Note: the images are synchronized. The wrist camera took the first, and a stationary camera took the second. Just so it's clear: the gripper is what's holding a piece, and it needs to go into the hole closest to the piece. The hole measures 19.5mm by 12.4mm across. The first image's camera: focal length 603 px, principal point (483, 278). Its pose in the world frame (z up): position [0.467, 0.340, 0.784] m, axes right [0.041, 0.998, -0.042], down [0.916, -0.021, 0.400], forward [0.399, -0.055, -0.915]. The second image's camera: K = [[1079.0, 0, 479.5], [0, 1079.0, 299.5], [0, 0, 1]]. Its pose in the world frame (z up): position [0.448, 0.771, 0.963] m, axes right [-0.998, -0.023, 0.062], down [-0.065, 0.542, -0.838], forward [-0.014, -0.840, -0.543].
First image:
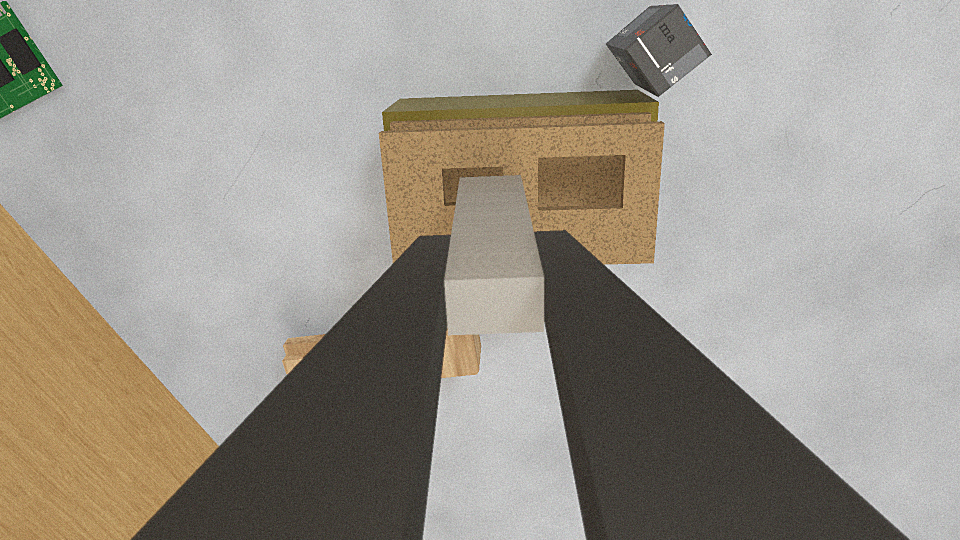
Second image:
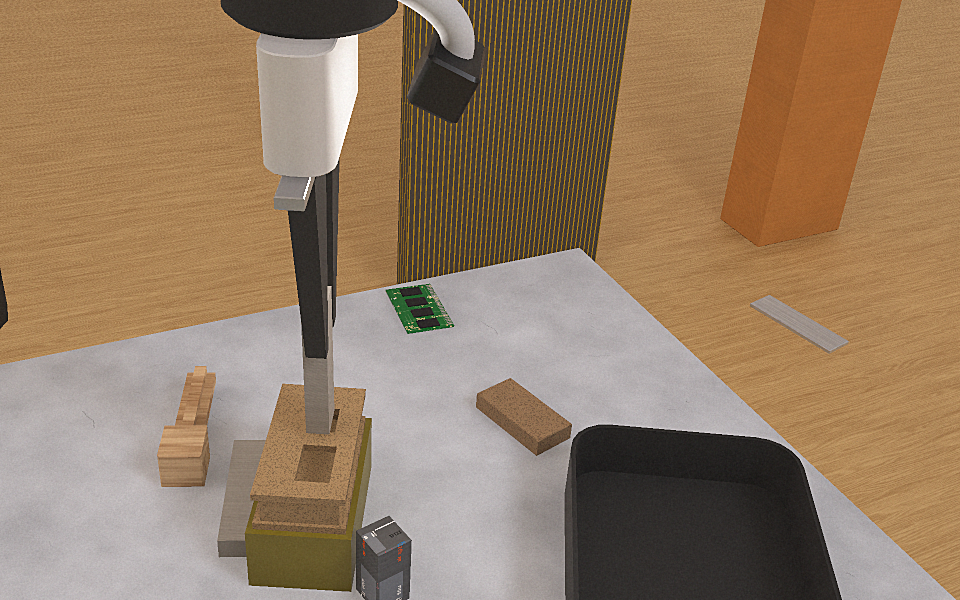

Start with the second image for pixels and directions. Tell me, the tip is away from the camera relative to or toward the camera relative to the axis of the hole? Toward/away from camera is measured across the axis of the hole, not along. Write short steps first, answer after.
The second image: tip at (320, 421), hole at (325, 419)
The first image: tip at (490, 194), hole at (473, 186)
Let g be the gap along the axis, d the offset away from the second image's camera, and s the offset to the right in the second image
s ≈ -2.8 mm
In the second image it looks -0.7 mm out along the axis: 0.77 g + 0.63 d = -0.7
In the first image it looks 6.1 mm across the axis (right is positive): -0.91 d - 0.4 s = 6.1
Solving: g = 3.6 mm, d = -5.5 mm
Answer: toward
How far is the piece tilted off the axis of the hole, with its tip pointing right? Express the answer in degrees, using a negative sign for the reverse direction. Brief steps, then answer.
Tip at (320, 421)
30 mm back along its center line: (318, 377)
If it were straight, that would be at (319, 375)
The difference has a component of 0.5 px left
At about 1.99 px/mm, that's 0.5 / 1.99 = 0.3 mm
Its tail end leans asin(0.3 / 30) = 1° that way, so its tip points right
Answer: +1
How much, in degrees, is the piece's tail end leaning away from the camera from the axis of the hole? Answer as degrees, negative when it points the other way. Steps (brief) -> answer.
If it were straight, the piece would be seen about 51° from end-on
It's seen about 48° from end-on
Its tail end leans 51 - 48 = 3° toward the camera, so its tip points away from the camera
Answer: -3
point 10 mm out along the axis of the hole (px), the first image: (471, 195)
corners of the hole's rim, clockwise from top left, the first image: (441, 168), (502, 166), (503, 204), (444, 205)
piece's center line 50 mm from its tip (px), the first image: (493, 251)
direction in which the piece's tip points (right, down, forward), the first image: [0.00, -0.40, 0.92]
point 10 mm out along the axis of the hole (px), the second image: (325, 405)
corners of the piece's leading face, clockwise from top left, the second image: (311, 408), (334, 410), (329, 434), (306, 433)
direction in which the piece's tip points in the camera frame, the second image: [-0.06, 0.82, 0.58]
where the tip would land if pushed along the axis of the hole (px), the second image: (320, 426)
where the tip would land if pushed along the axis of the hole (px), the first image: (491, 191)
